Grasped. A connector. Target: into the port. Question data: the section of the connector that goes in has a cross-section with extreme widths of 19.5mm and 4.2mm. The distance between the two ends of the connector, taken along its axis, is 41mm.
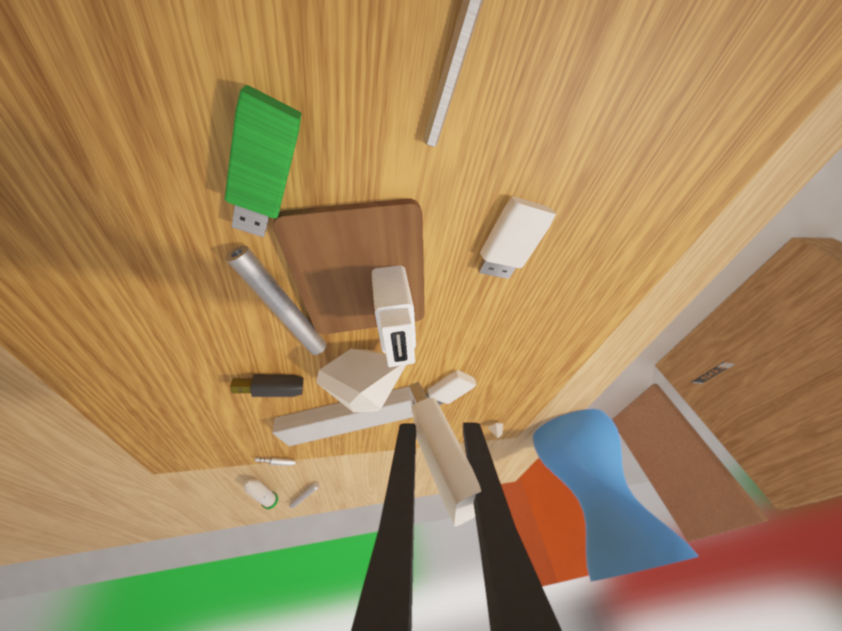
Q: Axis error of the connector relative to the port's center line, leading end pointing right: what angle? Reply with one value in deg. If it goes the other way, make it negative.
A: -13
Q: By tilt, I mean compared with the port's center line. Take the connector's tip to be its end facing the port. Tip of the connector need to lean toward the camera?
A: Yes
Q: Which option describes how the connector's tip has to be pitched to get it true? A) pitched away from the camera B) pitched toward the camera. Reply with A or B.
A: B
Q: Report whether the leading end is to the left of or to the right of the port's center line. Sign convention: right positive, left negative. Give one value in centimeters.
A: 0.31
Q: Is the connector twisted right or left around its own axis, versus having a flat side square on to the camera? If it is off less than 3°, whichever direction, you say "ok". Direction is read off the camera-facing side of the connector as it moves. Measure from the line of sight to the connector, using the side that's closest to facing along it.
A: right
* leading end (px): [415, 397]
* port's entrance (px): [399, 347]
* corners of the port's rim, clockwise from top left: [392, 333], [402, 332], [405, 359], [396, 361]
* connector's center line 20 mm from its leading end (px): [437, 444]
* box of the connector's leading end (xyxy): [408, 380, 421, 413]
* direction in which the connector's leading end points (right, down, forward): [-0.39, -0.60, 0.70]
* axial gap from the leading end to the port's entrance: 2.72 cm
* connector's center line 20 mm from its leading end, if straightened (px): [424, 450]
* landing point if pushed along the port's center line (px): [405, 343]
